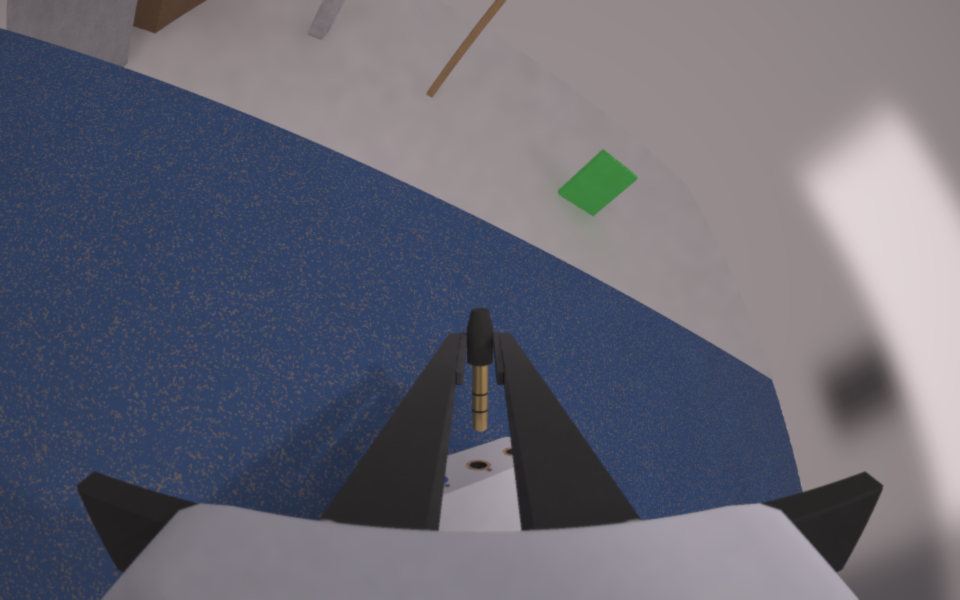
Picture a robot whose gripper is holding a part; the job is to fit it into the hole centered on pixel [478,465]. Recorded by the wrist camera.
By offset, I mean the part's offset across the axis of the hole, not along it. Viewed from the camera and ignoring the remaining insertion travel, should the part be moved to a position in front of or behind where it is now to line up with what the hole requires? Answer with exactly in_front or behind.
in_front
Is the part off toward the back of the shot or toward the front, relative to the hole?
Toward the back
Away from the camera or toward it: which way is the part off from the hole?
away
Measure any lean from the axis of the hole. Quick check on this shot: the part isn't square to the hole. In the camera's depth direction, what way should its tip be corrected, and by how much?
Toward the camera, 9°
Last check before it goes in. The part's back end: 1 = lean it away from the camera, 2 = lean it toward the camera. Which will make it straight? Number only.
1
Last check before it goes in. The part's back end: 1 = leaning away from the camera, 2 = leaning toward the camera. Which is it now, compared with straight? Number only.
2
